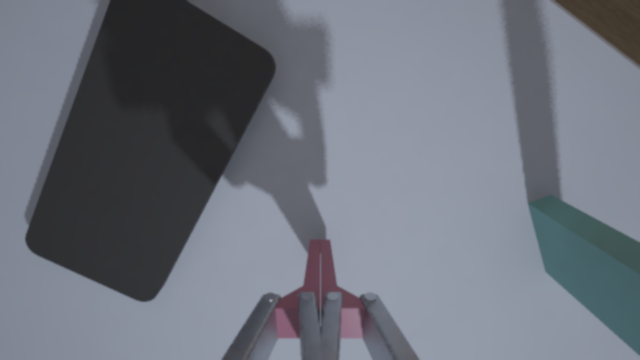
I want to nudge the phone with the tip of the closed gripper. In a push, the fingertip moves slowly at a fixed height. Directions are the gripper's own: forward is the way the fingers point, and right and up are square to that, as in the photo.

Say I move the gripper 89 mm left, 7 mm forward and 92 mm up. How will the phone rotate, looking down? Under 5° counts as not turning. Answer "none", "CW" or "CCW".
CCW

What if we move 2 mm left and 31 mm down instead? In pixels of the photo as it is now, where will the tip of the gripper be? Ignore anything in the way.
(316, 297)

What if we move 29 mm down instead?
(320, 295)

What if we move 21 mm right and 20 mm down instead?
(358, 281)

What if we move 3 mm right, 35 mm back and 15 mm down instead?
(327, 323)
